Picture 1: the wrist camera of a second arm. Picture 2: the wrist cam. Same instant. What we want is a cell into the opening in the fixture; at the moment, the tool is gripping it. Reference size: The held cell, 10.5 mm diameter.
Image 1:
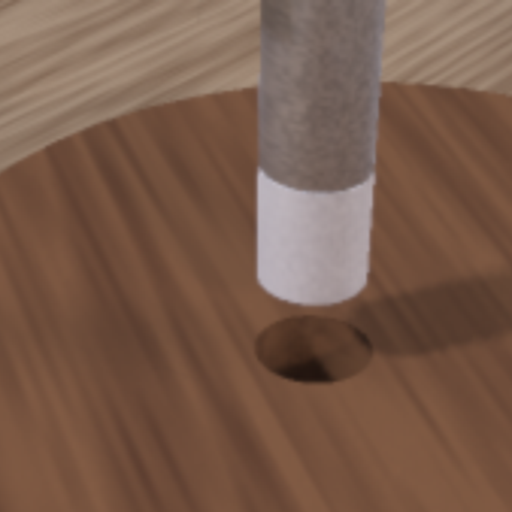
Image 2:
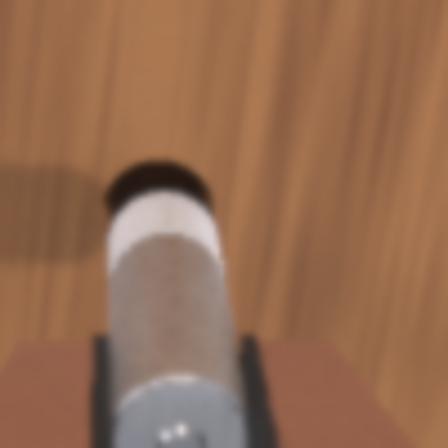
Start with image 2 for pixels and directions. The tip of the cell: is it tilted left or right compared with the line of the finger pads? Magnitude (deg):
0 deg

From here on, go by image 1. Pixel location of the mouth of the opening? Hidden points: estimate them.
[313, 348]

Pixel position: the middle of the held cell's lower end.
[311, 277]

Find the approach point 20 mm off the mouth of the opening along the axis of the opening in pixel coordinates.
[322, 160]

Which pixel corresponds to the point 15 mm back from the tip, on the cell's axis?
[318, 129]

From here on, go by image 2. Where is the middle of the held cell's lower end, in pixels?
[163, 243]

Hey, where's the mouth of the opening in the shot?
[158, 213]

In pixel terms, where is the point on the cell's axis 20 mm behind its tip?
[170, 320]

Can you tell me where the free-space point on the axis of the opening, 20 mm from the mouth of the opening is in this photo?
[164, 283]

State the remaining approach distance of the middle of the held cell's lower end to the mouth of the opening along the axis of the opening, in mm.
7.7 mm

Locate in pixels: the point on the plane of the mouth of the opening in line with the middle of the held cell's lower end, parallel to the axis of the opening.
[160, 218]

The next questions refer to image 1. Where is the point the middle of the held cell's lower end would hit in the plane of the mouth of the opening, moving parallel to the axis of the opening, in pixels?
[308, 346]

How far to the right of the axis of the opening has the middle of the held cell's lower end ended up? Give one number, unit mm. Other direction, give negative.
-0.5

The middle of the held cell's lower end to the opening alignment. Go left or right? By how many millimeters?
0.5 mm right
